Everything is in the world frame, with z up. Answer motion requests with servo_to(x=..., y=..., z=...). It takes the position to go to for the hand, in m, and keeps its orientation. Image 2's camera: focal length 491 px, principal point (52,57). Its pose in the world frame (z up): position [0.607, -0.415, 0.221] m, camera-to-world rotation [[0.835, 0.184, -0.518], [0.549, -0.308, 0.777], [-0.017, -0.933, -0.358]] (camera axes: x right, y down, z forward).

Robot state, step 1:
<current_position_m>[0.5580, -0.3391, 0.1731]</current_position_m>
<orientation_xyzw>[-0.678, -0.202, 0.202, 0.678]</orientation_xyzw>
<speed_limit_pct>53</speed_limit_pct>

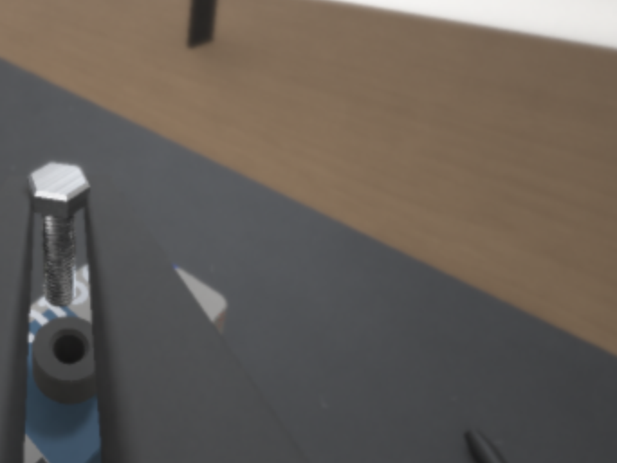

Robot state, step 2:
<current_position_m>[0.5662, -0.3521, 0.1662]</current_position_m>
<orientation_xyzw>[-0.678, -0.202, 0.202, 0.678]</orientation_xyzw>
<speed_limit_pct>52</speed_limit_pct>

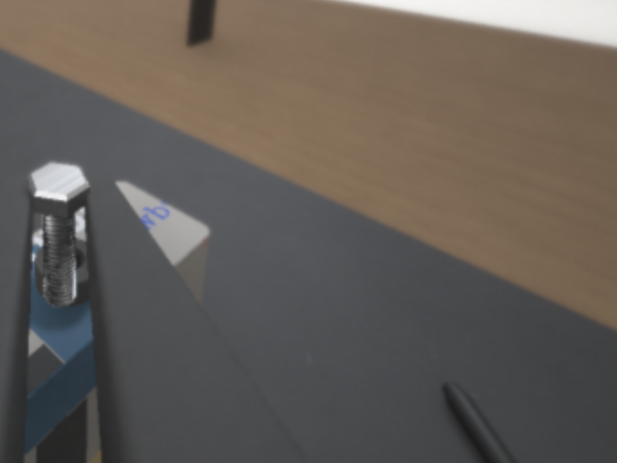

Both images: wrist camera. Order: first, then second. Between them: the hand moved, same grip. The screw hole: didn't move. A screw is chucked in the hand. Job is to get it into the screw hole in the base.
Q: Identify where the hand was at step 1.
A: [0.5580, -0.3391, 0.1731]

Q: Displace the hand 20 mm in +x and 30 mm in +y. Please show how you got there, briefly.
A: Now at [0.5662, -0.3521, 0.1662]
Move by [0.0200, 0.0300, 0.0000]
x: 0.5662 + 0.0200 = 0.5862
y: -0.3521 + 0.0300 = -0.3221
z: 0.1662 + 0.0000 = 0.1662
Answer: servo_to(x=0.5862, y=-0.3221, z=0.1662)
